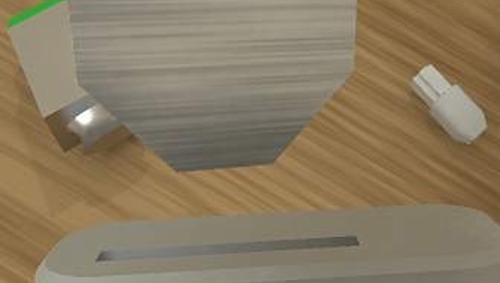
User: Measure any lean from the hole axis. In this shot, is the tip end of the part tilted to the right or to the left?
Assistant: It's tilted to the left.
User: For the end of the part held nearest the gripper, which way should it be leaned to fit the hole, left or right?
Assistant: left
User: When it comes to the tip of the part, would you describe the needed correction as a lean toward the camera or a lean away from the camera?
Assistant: Toward
